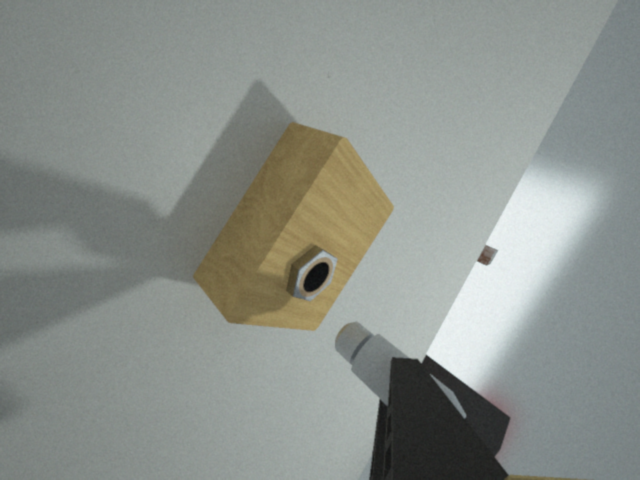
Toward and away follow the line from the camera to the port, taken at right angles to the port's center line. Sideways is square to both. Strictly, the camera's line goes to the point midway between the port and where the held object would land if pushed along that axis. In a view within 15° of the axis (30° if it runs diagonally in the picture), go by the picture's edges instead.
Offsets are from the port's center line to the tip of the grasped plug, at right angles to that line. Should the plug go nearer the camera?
Yes

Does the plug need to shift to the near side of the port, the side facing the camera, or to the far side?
near

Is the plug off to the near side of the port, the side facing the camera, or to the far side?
far

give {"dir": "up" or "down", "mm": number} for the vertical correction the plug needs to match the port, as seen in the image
{"dir": "up", "mm": 12.2}
